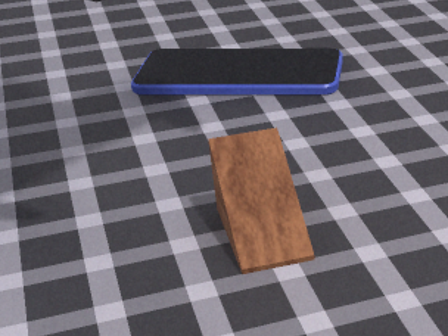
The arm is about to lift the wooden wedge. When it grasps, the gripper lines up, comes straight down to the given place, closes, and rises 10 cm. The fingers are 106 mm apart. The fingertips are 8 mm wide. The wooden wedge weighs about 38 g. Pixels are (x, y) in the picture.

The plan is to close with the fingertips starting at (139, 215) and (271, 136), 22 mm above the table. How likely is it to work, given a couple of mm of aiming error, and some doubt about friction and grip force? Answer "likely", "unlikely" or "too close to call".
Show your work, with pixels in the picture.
Way in: clear.
The fingers overlap it by 22 mm from their tips.
They meet a corner or a slope.
That's too steep for friction to hold.
Answer: unlikely
